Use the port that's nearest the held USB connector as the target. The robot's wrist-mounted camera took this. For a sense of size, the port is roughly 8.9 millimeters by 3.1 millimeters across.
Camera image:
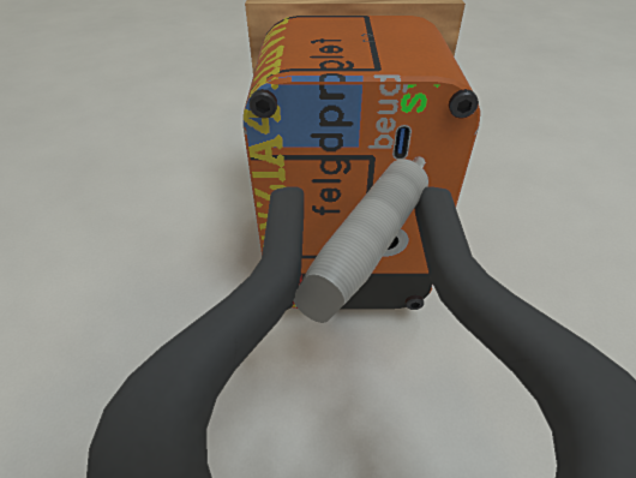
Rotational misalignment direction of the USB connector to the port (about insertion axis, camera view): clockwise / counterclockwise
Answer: clockwise
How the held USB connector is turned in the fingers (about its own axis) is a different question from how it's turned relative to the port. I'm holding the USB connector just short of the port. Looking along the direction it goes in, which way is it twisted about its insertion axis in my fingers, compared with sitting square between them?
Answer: Clockwise
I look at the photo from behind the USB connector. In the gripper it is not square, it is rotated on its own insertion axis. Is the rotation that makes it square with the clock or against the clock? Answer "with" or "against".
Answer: against
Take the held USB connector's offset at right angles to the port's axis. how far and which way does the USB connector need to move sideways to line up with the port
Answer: 0.8 mm left
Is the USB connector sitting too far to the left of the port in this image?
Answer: No
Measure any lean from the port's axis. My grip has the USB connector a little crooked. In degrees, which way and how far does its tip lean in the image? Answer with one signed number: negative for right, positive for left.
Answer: -27.9°
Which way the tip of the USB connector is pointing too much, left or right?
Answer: It points too much to the right.
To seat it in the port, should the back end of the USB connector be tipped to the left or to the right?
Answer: right
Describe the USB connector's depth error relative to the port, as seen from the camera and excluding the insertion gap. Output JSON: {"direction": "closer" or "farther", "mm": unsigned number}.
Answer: {"direction": "closer", "mm": 1.5}
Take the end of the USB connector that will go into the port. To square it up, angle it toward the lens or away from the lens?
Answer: Toward the lens
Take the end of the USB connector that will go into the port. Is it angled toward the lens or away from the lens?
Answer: Away from the lens
